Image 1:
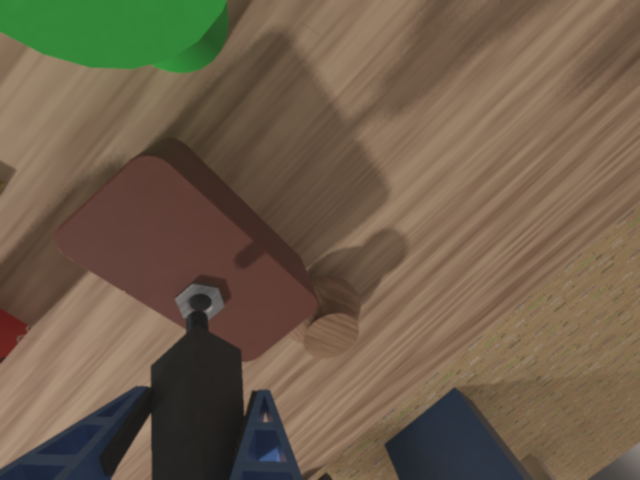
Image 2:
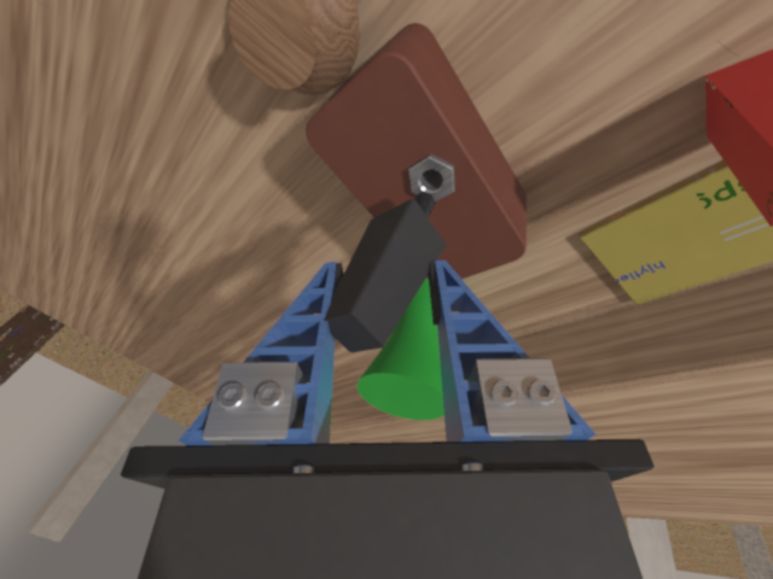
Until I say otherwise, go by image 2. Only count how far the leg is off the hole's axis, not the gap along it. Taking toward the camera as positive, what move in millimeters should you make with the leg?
2 mm

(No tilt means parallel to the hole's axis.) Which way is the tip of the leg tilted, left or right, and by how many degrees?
Right, 7 degrees

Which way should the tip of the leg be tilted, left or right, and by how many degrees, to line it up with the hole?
Left, 7 degrees
